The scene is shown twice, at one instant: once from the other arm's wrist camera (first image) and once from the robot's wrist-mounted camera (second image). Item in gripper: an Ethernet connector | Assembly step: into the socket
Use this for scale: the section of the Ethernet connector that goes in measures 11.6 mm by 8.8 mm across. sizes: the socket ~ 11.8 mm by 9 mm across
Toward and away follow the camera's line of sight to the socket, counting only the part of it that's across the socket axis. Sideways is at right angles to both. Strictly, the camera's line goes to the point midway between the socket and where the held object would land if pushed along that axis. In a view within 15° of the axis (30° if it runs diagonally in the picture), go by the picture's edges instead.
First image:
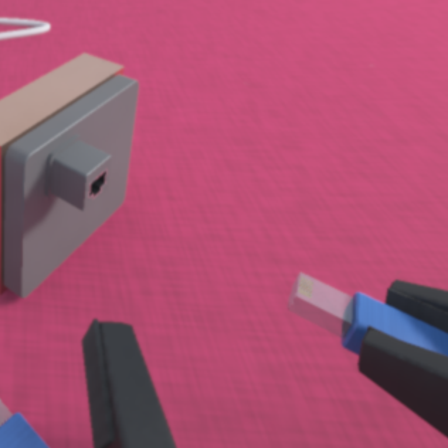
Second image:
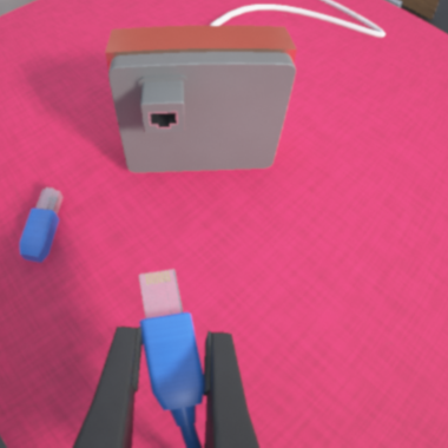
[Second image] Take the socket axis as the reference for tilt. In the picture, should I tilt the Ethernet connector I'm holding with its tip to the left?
No

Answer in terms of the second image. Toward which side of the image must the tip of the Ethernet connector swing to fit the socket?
Right

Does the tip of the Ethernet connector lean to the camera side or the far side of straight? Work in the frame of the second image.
It leans to the camera side, by 6°.

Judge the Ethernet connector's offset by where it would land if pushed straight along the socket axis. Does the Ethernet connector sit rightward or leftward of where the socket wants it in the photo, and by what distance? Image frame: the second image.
Leftward, 1.6 mm
